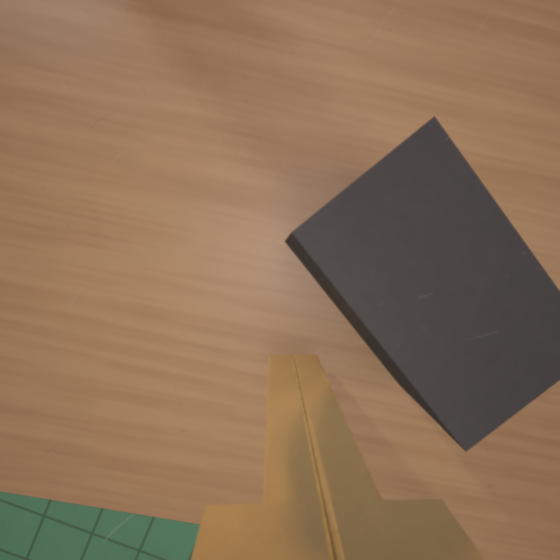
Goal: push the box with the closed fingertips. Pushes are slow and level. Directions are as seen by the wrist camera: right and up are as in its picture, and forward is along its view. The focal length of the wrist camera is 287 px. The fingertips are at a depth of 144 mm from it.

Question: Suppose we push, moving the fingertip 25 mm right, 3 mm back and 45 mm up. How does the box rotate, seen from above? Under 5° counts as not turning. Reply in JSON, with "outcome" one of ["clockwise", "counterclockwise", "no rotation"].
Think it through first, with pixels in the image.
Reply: The push goes from (293, 363) to (343, 273).
In the image, it goes mostly up.
The center of mass is at (411, 284). Projected to the push's height, it's at (393, 280).
The push's line passes left of the center of mass.
Pushing up, left of the center of mass, turns it clockwise.
Answer: {"outcome": "clockwise"}
